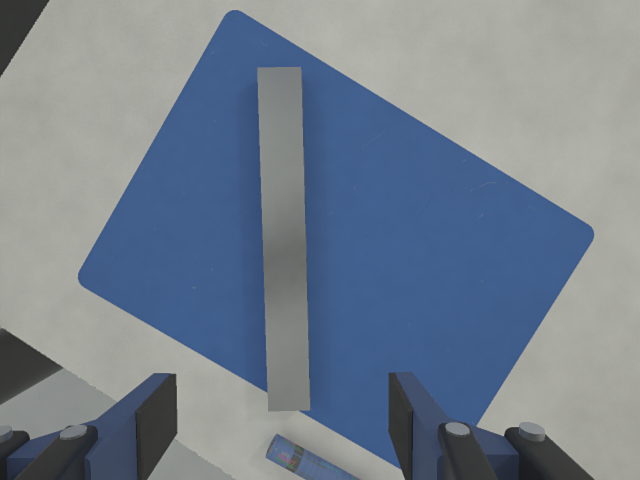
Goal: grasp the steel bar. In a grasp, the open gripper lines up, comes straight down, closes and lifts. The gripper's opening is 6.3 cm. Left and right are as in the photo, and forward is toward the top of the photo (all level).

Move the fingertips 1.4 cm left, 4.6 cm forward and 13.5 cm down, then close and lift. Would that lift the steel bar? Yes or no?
Yes

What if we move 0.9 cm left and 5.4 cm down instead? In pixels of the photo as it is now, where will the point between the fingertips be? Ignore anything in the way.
(273, 343)

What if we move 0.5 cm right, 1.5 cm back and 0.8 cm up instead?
(300, 468)
